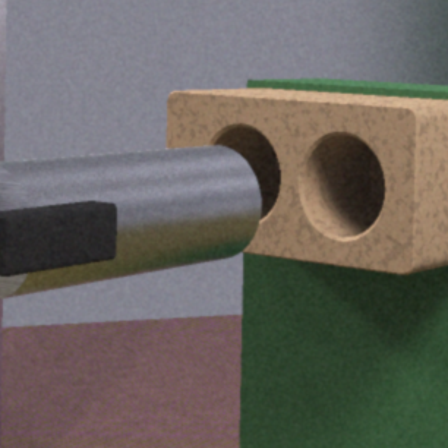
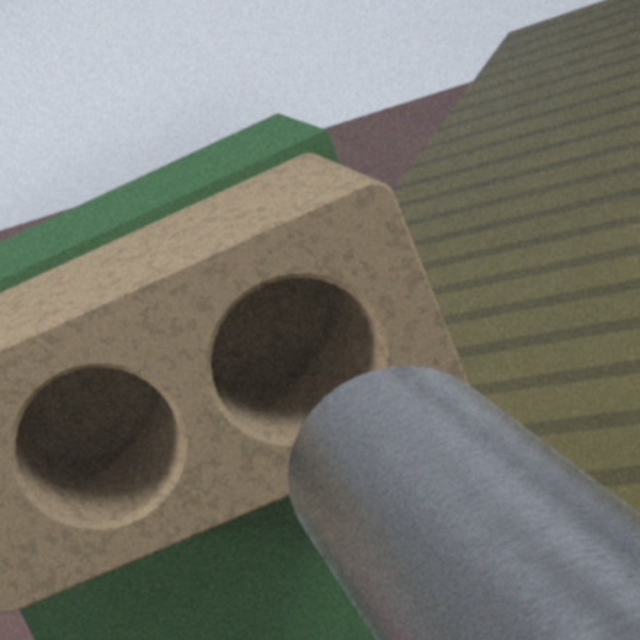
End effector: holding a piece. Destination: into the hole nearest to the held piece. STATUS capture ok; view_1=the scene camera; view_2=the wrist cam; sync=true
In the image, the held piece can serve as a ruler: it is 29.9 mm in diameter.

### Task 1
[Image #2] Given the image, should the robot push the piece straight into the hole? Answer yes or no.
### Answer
Yes. It's lined up and straight, so slide it straight in.
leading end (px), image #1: (217,202)
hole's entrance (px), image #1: (341,186)
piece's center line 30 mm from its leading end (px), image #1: (131,213)
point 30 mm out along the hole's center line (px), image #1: (274,195)
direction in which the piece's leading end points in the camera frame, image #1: [0.49, -0.03, 0.87]
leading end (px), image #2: (397,470)
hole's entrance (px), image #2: (296,361)
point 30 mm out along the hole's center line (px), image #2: (348,416)
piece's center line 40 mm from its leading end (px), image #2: (529,612)
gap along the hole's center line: 0.0522 m
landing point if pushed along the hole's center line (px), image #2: (296,361)
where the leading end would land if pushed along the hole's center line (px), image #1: (341,186)
